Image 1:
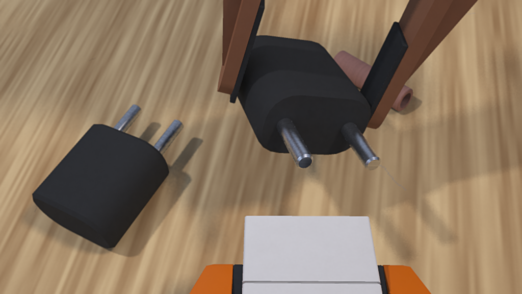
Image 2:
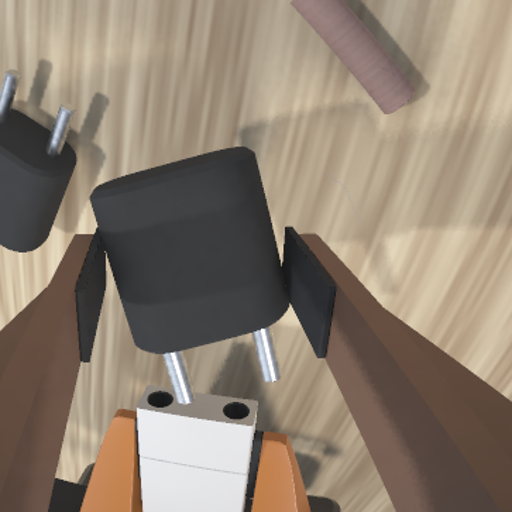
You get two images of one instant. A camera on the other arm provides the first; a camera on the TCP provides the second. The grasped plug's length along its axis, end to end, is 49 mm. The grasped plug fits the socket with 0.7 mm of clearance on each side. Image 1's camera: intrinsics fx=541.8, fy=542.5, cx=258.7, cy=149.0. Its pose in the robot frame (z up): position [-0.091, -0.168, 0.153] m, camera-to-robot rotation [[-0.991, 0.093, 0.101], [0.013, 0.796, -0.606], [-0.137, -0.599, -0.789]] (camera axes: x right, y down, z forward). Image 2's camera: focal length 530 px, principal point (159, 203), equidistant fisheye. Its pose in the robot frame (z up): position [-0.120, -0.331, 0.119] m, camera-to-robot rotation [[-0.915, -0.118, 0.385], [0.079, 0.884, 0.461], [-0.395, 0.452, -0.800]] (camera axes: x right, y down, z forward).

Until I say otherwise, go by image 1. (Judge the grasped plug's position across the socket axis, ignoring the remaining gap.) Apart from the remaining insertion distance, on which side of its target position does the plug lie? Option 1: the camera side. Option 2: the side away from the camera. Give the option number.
1
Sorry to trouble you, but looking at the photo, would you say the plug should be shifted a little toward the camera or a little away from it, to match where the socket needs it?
away
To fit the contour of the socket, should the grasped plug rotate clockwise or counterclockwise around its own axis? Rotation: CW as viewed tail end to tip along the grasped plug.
clockwise
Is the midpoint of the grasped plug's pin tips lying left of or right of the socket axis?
right
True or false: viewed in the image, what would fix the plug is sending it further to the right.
False
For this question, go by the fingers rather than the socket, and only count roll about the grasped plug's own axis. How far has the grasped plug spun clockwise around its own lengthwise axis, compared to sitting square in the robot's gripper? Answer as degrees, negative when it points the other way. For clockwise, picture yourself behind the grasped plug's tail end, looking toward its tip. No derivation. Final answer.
1
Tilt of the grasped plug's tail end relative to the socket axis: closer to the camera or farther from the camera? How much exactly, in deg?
3 degrees farther
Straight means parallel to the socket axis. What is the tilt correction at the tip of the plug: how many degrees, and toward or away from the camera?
3° away from the camera
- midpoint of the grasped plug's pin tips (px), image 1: (340, 163)
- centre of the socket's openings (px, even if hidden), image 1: (305, 229)
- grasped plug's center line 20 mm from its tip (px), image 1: (311, 118)
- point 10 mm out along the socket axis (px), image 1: (303, 196)
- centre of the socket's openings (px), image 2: (197, 405)
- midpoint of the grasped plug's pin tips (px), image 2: (229, 389)
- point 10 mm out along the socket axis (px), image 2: (198, 373)
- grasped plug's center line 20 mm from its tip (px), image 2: (207, 307)
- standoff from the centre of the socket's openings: 13.4 mm
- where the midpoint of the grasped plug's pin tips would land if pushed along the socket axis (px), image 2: (226, 433)
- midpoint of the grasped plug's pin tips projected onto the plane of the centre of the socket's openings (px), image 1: (346, 206)
